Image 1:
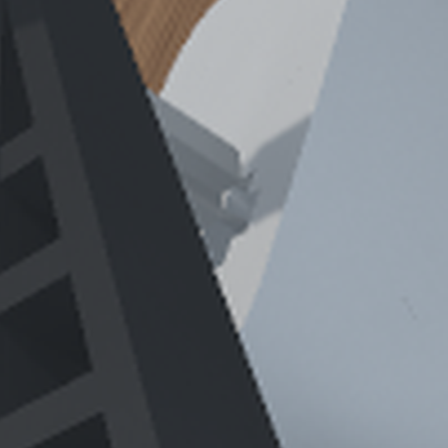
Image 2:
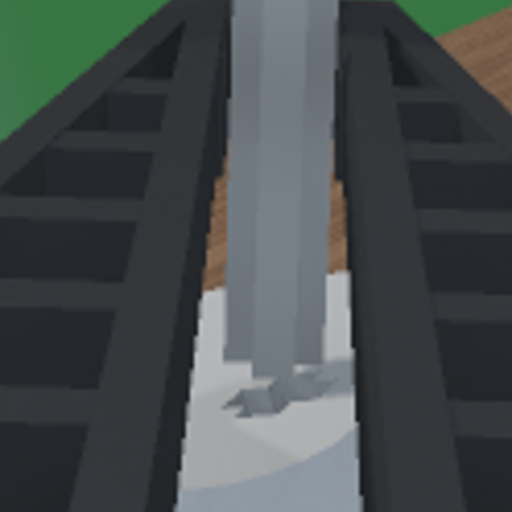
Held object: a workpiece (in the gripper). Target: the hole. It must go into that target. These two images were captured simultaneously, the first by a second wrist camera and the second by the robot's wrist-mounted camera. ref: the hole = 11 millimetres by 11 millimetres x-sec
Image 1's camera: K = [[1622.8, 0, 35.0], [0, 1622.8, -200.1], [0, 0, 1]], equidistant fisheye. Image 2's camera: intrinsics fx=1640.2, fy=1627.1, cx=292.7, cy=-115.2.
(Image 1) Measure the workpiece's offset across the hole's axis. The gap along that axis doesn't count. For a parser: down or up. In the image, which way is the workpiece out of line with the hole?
up
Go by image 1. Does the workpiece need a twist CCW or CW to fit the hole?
It needs a 23° twist CW.
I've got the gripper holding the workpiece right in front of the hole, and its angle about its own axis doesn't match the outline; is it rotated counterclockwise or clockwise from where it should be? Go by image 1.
It's rotated 23° counterclockwise from where it should be.
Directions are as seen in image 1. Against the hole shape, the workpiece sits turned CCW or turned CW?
CCW
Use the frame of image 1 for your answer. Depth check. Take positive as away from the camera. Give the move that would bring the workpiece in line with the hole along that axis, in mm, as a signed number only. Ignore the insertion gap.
-2
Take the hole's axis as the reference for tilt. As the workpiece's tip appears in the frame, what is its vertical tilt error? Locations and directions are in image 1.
Tip tilted down
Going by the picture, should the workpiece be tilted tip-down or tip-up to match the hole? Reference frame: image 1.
tip-up
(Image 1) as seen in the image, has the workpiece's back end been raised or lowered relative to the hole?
it's been raised.
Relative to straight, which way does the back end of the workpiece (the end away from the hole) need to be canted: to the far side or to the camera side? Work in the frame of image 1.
Far side
